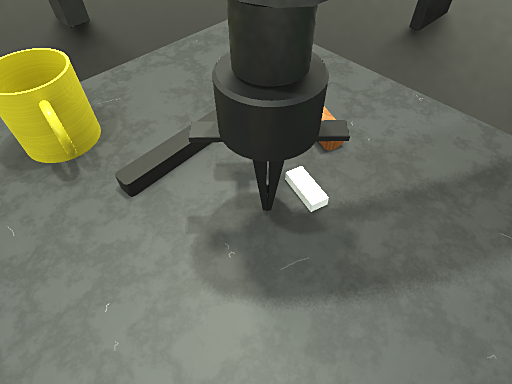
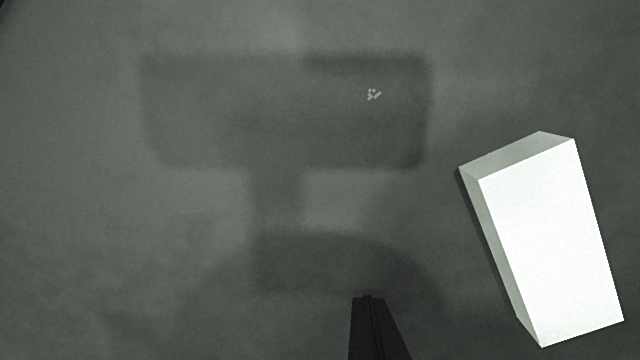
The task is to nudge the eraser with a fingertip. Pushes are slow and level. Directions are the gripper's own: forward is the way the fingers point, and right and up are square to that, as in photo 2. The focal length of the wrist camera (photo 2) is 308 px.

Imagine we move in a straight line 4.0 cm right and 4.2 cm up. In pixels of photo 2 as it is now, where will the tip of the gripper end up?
(539, 176)

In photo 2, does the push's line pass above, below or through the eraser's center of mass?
Above it

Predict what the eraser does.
It slides, and turns clockwise by about 40° (seen from above).

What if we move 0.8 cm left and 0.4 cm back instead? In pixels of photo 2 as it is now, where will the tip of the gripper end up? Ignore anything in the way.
(340, 320)

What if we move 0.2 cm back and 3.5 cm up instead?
(375, 200)
